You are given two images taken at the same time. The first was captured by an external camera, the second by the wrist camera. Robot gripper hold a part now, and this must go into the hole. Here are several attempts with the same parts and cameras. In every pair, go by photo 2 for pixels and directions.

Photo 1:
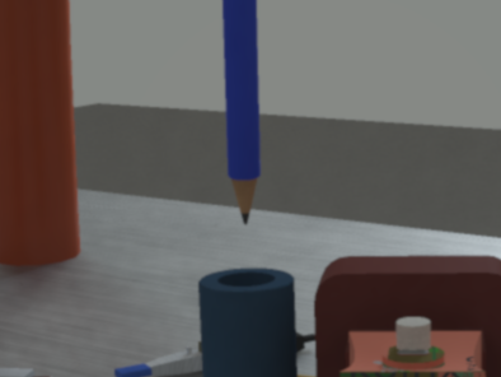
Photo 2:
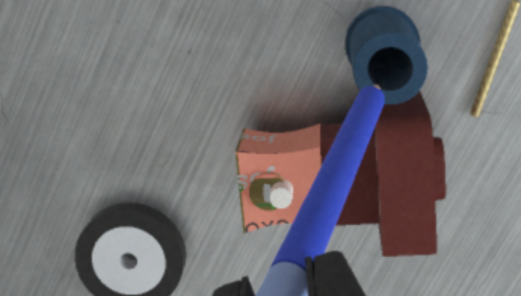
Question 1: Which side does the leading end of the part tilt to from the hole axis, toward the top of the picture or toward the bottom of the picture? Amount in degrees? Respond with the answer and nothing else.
3° up
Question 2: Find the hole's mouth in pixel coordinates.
(390, 68)
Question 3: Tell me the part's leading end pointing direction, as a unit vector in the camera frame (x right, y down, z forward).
[0.25, -0.30, 0.92]

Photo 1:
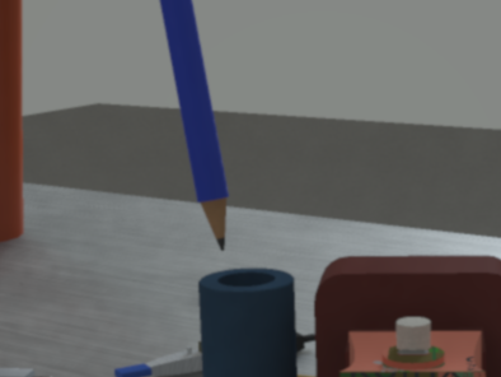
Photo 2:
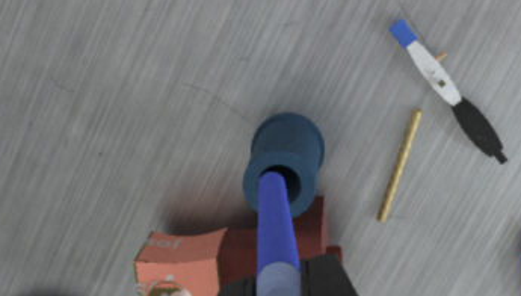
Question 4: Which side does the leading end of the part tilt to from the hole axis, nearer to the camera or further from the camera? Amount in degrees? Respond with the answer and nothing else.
11° further
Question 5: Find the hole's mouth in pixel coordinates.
(279, 185)
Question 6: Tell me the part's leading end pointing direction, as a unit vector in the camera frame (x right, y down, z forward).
[-0.02, -0.04, 1.00]

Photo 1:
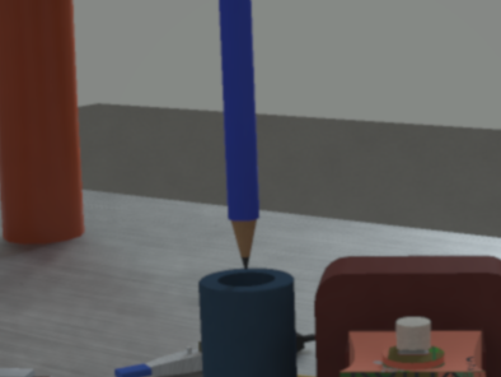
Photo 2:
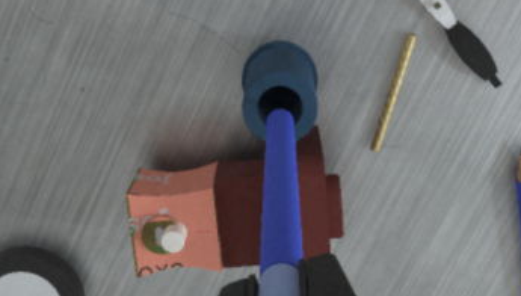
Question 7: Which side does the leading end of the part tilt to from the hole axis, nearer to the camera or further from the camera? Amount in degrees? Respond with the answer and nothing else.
0°
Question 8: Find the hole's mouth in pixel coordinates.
(280, 108)
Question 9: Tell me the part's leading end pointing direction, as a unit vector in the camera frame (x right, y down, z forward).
[0.00, -0.23, 0.97]

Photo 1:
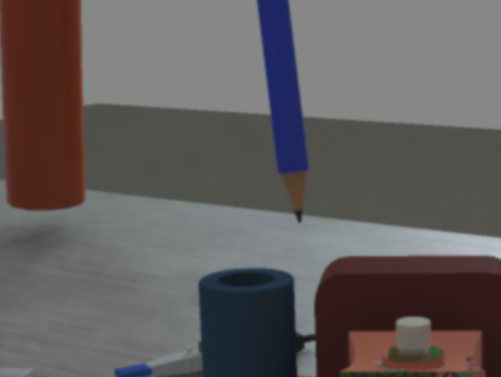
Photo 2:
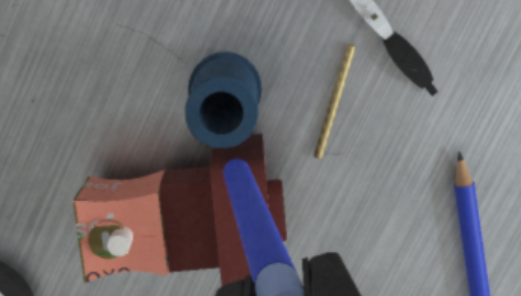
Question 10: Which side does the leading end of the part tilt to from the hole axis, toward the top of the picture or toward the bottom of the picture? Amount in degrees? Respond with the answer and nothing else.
6° down
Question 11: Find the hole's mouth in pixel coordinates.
(221, 113)
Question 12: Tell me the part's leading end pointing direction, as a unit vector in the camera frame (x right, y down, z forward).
[-0.12, -0.09, 0.99]

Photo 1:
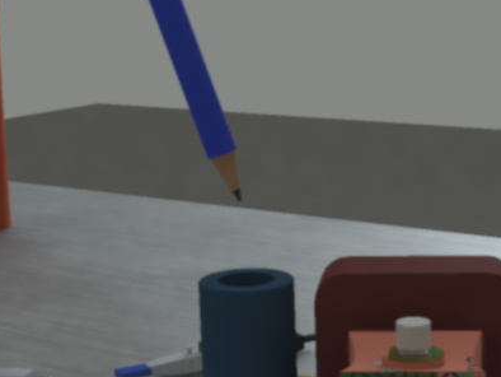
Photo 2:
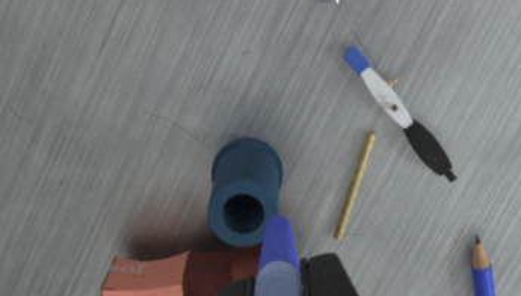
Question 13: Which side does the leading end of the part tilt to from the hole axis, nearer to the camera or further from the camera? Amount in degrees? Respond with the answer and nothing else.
18° further
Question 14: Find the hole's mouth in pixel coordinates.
(242, 214)
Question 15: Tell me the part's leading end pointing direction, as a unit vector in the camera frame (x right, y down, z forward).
[0.00, 0.09, 1.00]

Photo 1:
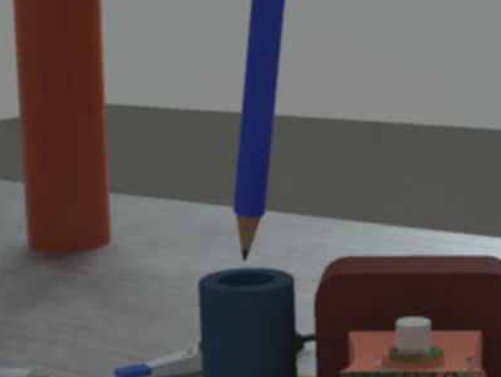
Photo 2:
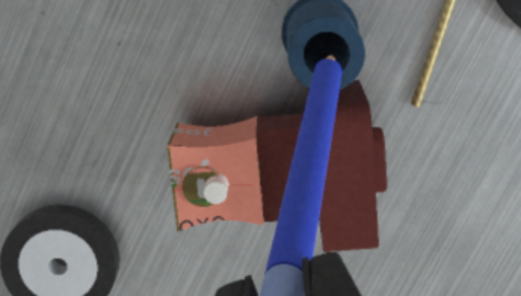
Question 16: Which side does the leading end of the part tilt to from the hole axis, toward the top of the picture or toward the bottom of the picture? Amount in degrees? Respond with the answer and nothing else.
9° up
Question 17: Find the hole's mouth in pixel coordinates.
(326, 54)
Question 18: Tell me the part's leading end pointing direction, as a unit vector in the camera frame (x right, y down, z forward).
[0.13, -0.38, 0.92]
